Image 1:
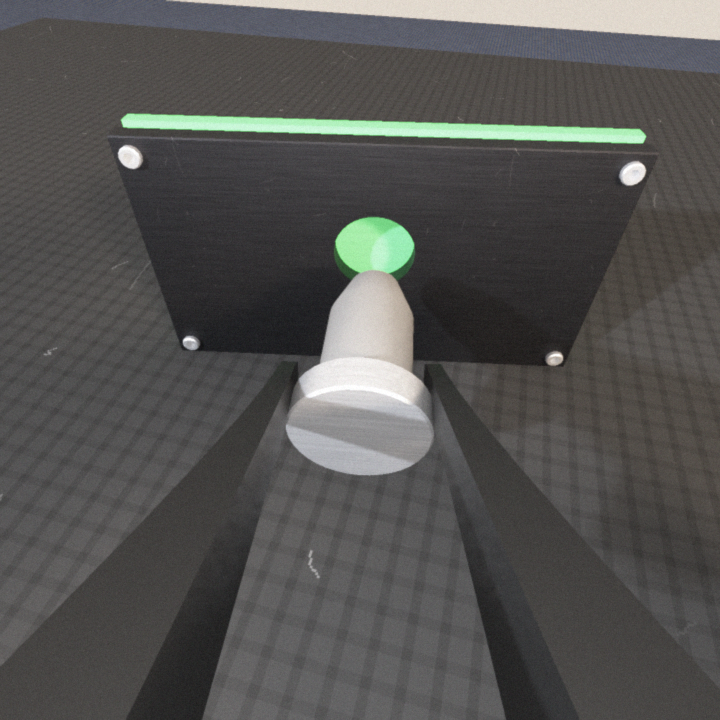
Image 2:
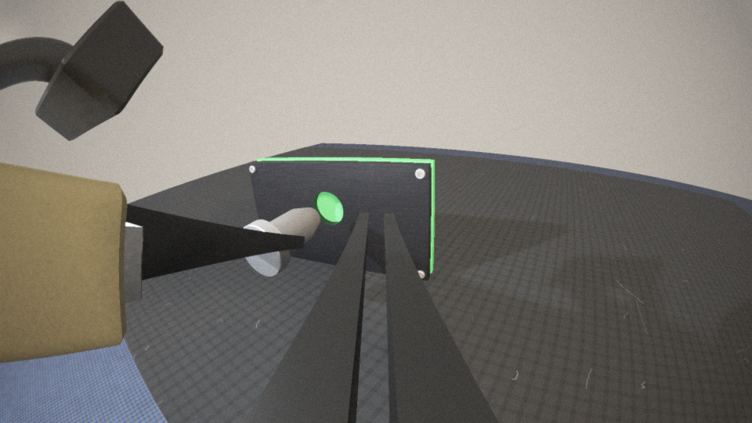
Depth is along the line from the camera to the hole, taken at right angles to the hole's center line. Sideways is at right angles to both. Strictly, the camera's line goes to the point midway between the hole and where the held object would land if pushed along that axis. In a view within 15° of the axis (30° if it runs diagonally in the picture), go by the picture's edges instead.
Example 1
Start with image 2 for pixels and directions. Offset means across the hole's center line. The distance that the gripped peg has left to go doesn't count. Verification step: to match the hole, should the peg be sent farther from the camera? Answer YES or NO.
YES
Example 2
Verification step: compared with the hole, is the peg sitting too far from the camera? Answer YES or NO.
NO
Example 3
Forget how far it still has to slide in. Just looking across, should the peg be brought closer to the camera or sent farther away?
farther away
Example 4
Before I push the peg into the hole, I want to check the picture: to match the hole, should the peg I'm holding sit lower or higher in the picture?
lower
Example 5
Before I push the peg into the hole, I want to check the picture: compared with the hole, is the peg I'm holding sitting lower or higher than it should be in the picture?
higher
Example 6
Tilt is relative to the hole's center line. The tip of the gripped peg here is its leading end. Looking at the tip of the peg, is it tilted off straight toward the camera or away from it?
Toward
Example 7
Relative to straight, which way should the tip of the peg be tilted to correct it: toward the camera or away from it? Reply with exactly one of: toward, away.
away
